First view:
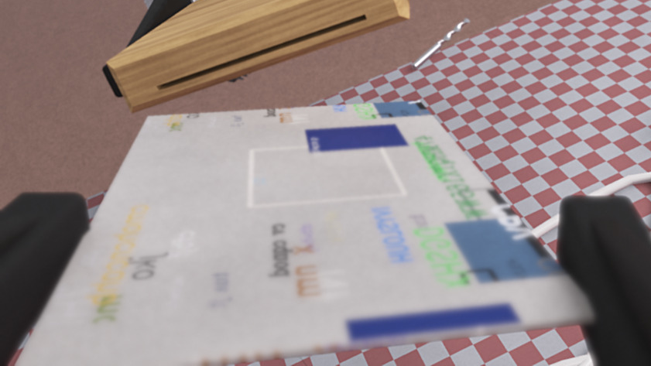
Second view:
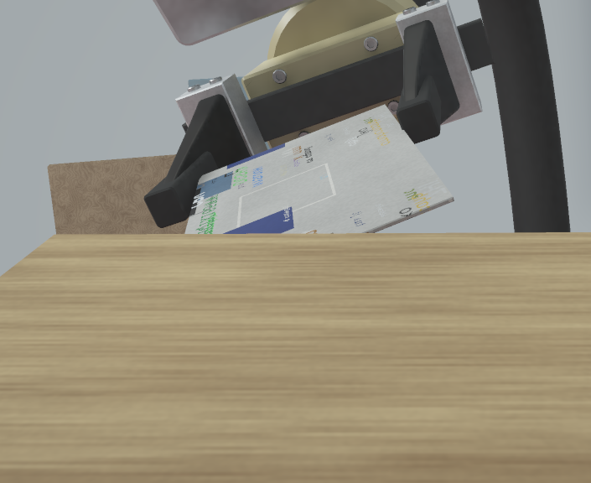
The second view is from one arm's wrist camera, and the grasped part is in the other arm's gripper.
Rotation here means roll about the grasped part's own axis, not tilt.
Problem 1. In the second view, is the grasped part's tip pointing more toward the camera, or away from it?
Toward
